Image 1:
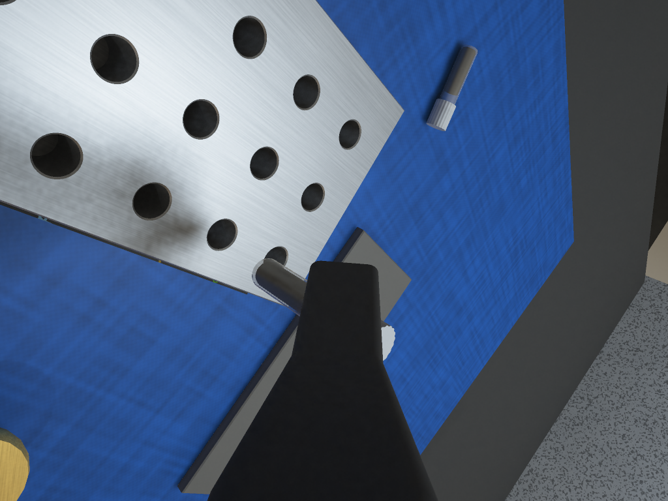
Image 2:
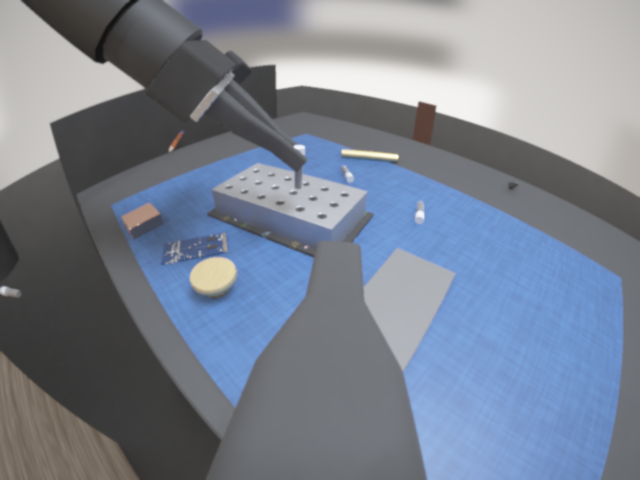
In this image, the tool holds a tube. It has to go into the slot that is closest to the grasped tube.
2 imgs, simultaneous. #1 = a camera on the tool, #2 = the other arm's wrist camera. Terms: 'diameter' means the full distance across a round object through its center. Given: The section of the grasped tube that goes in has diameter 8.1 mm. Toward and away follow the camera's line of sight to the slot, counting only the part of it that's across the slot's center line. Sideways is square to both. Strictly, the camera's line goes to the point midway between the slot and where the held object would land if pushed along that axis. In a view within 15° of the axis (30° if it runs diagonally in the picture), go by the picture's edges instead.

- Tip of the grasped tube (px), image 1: (263, 271)
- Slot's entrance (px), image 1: (222, 234)
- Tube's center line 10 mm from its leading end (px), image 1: (287, 287)
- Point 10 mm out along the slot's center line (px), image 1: (241, 248)
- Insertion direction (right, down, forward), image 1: [-0.66, -0.39, 0.64]
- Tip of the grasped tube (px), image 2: (298, 188)
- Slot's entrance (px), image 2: (300, 209)
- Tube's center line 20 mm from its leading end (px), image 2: (298, 168)
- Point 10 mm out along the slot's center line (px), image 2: (299, 200)
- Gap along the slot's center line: 22.9 mm
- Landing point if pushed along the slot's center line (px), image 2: (298, 209)
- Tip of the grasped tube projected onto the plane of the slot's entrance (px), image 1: (218, 238)
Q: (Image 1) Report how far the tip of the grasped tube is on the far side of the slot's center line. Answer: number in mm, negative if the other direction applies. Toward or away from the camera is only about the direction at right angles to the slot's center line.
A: -0.4
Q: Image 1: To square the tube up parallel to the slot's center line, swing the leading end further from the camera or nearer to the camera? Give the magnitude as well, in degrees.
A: 0°
